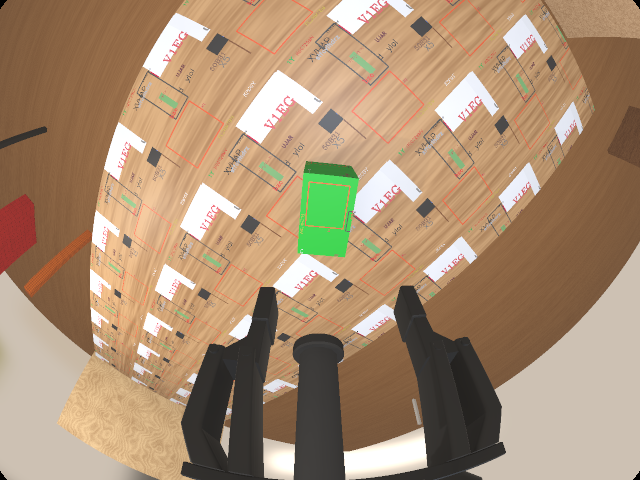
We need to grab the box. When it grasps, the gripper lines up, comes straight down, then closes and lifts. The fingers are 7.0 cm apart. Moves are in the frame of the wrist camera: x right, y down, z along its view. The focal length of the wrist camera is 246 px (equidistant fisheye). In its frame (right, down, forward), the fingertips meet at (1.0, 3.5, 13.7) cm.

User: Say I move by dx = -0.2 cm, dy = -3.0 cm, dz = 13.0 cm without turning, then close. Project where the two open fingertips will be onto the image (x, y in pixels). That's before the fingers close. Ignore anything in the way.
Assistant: (295, 245) and (359, 245)

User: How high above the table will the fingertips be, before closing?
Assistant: 3.1 cm

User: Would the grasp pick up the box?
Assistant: Yes.

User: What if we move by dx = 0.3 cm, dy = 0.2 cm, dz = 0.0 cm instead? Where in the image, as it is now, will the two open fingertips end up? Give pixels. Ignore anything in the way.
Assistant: (282, 304) and (400, 302)

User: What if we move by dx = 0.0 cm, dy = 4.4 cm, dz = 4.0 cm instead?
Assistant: (287, 342) and (377, 340)
